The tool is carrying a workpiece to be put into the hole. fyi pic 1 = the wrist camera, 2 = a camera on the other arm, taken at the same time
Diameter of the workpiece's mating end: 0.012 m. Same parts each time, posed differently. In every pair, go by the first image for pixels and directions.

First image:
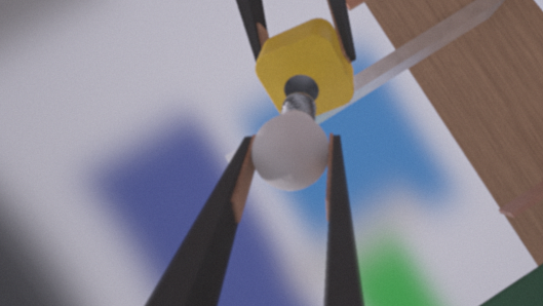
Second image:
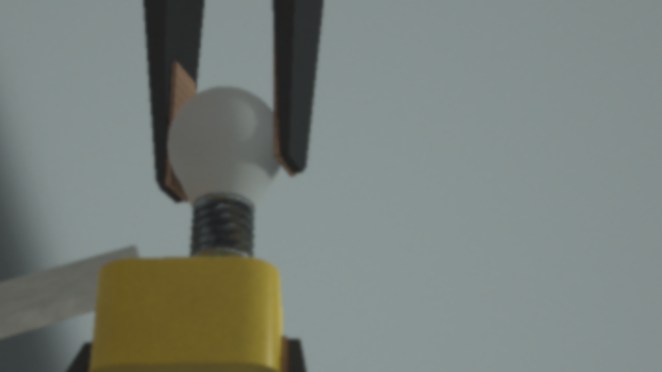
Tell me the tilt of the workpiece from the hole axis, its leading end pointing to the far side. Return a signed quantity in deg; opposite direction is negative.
-1
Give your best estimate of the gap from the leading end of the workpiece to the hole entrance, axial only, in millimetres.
8

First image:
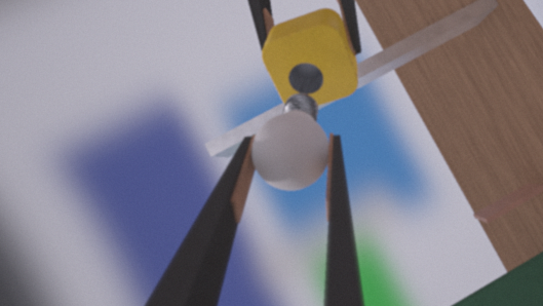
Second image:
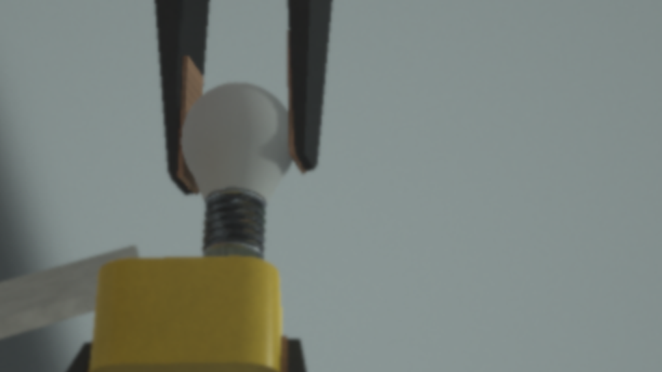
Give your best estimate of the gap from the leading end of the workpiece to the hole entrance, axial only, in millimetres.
10

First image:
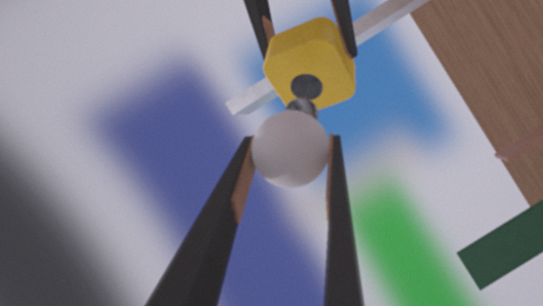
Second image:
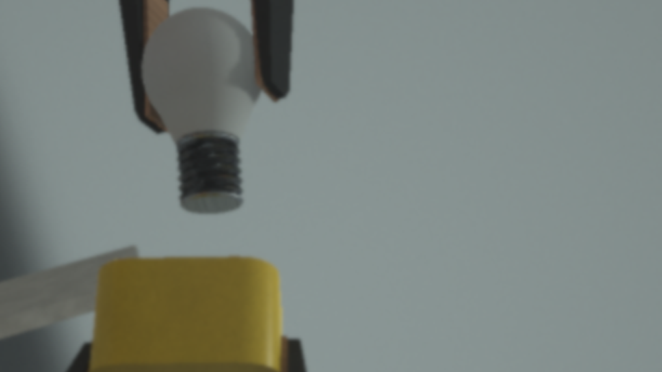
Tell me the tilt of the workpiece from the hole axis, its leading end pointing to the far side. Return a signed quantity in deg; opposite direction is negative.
+13
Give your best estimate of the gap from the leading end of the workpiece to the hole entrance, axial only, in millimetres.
18

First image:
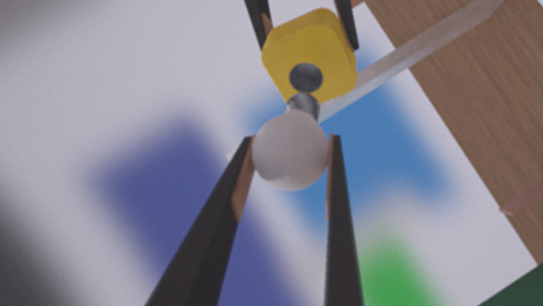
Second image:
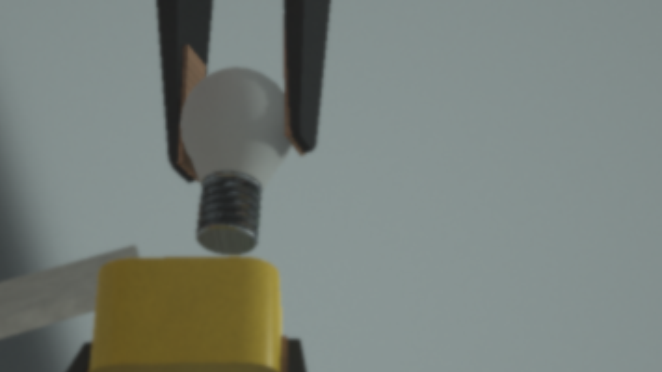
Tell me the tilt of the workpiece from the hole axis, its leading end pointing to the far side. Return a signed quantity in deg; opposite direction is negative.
-2
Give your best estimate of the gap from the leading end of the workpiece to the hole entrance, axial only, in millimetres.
13

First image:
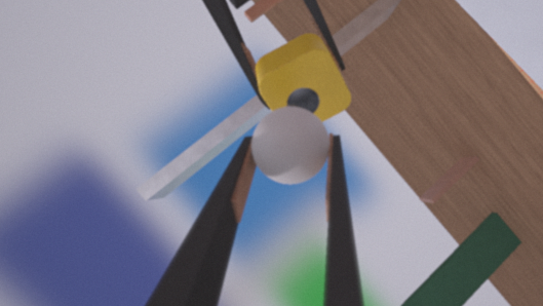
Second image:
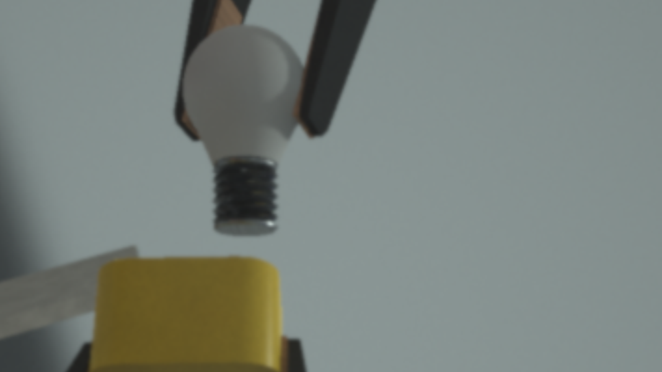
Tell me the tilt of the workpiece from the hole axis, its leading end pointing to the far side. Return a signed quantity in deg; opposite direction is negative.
+16
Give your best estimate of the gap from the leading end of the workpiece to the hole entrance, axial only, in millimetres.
12

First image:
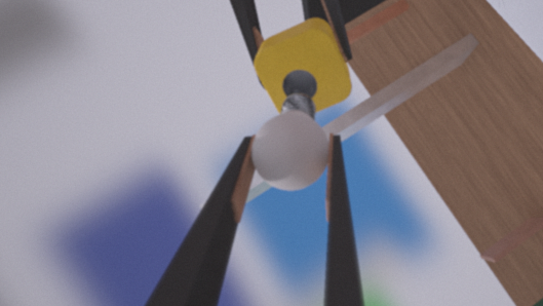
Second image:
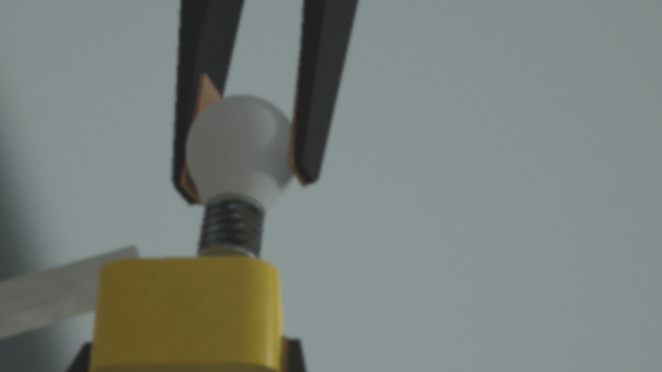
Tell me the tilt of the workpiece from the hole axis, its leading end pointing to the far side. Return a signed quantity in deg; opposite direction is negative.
-7
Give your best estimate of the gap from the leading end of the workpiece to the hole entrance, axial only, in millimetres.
9
